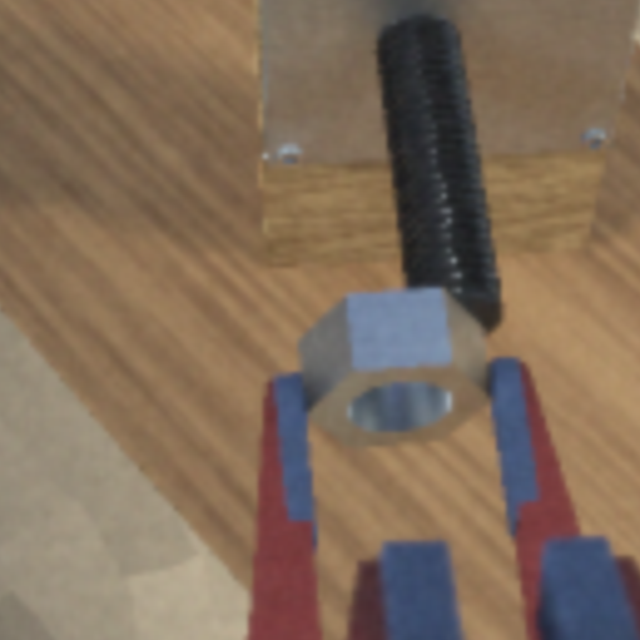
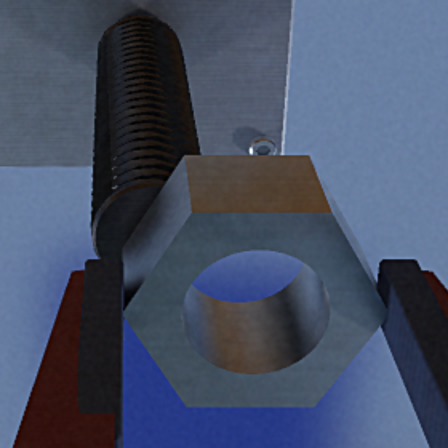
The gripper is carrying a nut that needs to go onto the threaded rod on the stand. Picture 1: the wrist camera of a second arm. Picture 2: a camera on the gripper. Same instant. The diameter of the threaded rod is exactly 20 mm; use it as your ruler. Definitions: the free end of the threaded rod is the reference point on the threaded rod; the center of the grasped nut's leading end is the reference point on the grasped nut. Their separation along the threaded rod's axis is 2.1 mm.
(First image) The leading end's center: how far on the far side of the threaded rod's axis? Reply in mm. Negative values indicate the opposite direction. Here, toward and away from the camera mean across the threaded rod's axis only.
-2
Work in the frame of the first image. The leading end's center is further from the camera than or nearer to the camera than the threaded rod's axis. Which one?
nearer
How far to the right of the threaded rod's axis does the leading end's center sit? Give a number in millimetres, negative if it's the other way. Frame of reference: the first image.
-14
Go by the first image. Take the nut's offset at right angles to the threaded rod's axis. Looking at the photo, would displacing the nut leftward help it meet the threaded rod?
No
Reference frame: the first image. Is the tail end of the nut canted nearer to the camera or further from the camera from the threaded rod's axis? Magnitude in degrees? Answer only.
further, 2°
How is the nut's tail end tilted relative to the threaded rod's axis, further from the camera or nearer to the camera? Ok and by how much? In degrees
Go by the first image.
further, 2°
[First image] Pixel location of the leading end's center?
(390, 332)
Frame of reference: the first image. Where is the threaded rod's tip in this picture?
(457, 321)
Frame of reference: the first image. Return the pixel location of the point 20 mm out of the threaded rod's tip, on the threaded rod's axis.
(469, 407)
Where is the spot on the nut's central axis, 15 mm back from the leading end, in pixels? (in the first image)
(398, 398)
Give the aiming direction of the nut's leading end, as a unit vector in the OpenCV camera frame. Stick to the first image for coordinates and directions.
[-0.07, -0.81, 0.58]
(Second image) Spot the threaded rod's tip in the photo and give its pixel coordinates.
(152, 237)
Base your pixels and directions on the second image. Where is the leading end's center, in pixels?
(241, 246)
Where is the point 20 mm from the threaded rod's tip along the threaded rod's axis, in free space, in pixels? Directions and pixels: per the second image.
(158, 319)
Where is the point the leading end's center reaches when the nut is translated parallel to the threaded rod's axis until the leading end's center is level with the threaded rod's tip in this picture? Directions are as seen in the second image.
(240, 239)
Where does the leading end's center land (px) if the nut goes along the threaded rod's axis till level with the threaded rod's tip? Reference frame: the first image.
(389, 324)
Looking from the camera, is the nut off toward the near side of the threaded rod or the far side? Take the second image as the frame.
Far side
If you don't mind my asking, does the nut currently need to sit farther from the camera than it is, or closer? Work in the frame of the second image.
closer
